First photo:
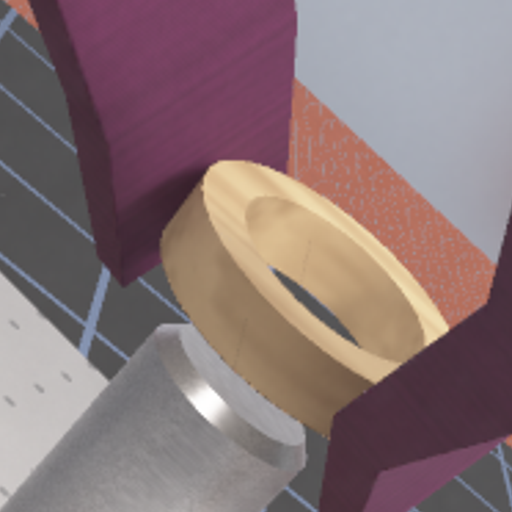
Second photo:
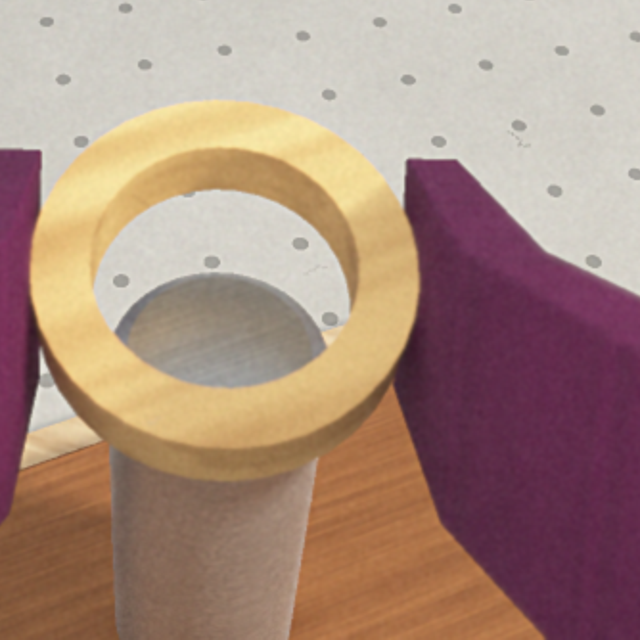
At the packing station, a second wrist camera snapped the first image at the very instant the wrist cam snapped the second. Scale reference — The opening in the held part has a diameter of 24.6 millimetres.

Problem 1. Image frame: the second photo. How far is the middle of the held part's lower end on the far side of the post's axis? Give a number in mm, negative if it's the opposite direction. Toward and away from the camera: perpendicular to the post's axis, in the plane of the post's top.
1
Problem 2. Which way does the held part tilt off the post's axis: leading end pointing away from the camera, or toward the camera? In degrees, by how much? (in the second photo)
Away, 8°
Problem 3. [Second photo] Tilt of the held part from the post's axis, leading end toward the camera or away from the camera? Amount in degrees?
Away, 8°
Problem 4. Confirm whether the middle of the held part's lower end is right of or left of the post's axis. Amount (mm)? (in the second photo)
0 mm
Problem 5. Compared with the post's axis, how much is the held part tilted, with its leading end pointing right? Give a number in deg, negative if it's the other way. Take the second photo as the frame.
-1
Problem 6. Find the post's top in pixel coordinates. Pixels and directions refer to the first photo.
[243, 384]
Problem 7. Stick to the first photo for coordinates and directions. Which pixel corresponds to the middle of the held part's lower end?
[292, 333]
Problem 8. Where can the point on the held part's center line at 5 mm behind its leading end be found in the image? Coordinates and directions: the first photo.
[320, 299]
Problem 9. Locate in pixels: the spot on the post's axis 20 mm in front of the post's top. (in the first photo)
[365, 250]
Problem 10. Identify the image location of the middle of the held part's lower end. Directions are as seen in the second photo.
[221, 301]
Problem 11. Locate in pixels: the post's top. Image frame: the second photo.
[219, 353]
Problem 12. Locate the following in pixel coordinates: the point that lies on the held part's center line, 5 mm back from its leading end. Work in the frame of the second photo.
[223, 277]
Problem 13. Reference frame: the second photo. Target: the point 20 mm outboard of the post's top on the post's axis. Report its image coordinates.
[226, 230]
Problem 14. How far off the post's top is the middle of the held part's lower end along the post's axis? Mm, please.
8 mm
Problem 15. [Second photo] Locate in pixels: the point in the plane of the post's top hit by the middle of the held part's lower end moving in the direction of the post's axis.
[218, 347]
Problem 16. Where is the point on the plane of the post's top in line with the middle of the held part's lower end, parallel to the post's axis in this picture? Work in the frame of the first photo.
[246, 384]
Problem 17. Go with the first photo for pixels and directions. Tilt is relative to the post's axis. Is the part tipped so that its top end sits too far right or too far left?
left
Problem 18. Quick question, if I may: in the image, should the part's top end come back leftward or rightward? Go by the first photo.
It should come back 3° rightward.
